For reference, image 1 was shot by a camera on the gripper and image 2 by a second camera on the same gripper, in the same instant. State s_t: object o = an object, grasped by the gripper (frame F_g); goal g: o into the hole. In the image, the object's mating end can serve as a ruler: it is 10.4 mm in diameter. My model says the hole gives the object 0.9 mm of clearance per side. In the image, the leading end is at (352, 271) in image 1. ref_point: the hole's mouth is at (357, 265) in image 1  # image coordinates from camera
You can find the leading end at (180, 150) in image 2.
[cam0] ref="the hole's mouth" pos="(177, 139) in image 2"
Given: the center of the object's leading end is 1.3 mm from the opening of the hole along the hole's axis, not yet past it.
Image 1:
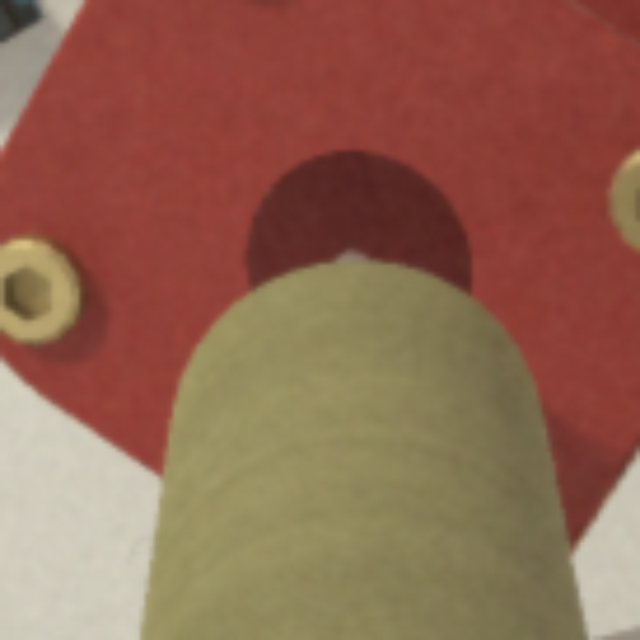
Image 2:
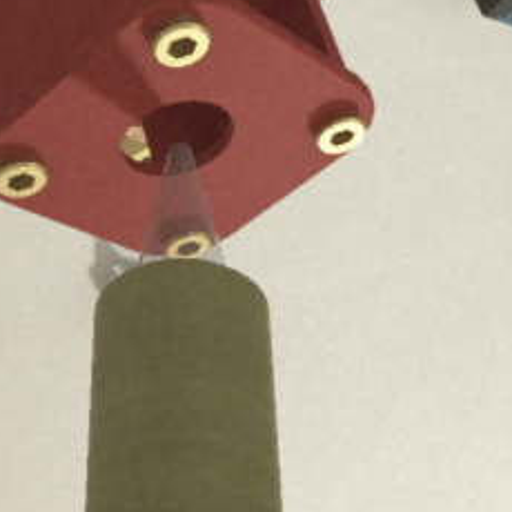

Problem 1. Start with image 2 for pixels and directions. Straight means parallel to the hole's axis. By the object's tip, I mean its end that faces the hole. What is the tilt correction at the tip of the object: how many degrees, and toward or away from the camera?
10° toward the camera

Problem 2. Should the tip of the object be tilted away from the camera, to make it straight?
No

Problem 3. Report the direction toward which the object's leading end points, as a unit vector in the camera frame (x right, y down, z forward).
[-0.01, -0.77, 0.64]

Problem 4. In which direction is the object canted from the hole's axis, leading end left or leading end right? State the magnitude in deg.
Right, 11 degrees

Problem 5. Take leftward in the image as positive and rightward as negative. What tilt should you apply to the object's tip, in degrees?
11°

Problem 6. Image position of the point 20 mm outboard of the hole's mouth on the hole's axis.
(226, 301)

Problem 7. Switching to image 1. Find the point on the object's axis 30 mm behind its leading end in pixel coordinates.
(359, 525)

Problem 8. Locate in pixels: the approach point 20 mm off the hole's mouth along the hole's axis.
(250, 386)

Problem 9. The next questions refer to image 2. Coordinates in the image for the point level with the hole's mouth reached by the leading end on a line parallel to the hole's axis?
(177, 140)

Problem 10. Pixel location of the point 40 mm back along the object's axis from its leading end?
(183, 493)

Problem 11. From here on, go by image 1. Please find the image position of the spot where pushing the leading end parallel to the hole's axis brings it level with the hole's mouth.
(358, 264)
